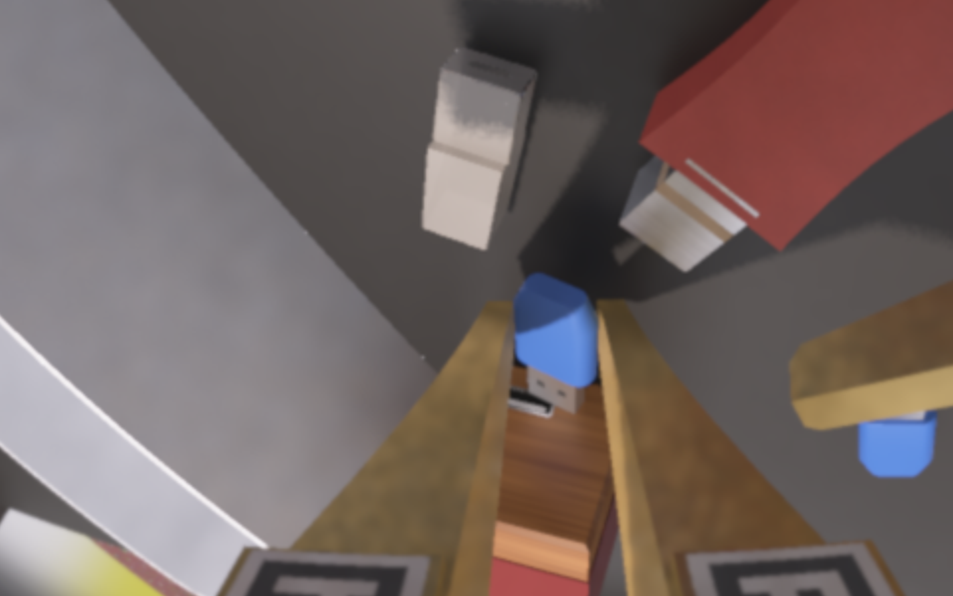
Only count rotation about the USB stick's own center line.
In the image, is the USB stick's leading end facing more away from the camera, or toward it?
Away
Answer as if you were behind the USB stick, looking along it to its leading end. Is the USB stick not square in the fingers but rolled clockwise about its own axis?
Yes
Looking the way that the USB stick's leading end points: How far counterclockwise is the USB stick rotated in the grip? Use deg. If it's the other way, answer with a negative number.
-32
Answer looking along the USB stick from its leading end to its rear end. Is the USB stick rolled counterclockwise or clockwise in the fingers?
Counterclockwise
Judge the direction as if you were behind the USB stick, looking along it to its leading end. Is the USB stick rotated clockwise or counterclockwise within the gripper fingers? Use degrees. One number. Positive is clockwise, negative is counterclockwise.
+32
